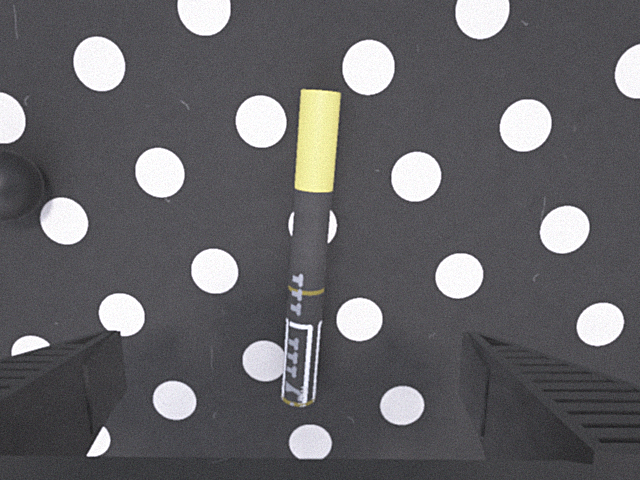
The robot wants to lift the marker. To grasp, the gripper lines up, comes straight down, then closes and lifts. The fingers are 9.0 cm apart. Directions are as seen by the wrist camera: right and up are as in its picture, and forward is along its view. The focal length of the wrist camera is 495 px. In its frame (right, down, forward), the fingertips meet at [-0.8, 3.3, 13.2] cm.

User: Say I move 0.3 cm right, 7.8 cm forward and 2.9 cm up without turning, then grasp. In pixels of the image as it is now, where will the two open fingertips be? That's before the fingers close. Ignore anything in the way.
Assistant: [203, 247] and [415, 248]

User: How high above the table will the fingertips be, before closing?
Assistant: 1.6 cm

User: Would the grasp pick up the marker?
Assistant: No
